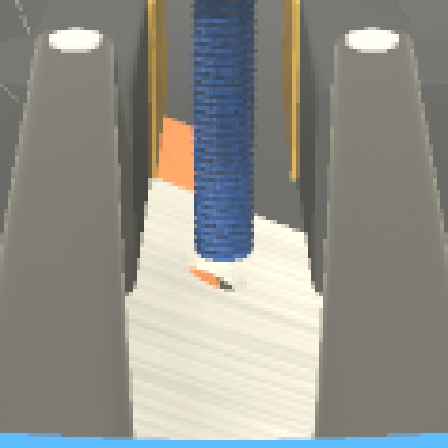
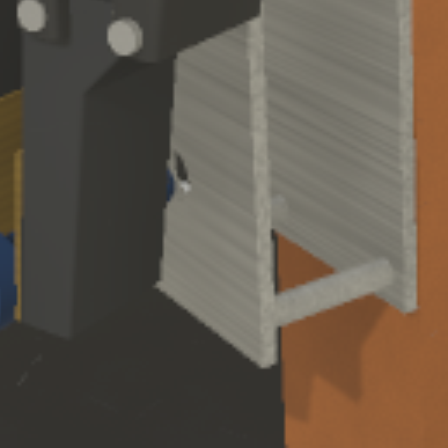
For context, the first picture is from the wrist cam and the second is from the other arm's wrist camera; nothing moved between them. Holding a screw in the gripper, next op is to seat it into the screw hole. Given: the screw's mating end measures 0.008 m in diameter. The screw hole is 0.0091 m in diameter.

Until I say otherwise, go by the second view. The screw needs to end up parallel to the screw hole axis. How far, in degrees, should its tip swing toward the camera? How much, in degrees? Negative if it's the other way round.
+23.1

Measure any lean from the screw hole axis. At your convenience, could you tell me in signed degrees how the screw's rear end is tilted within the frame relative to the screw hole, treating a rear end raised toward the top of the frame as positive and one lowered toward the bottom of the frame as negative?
-8.6°

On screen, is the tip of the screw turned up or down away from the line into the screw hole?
up
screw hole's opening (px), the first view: (215, 271)
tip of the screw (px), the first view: (223, 248)
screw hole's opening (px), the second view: (174, 174)
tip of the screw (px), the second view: (157, 181)
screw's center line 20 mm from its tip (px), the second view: (78, 224)
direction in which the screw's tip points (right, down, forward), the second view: [0.49, -0.18, 0.85]
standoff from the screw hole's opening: 3.6 mm
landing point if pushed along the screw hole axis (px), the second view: (176, 175)
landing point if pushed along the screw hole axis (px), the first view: (212, 270)
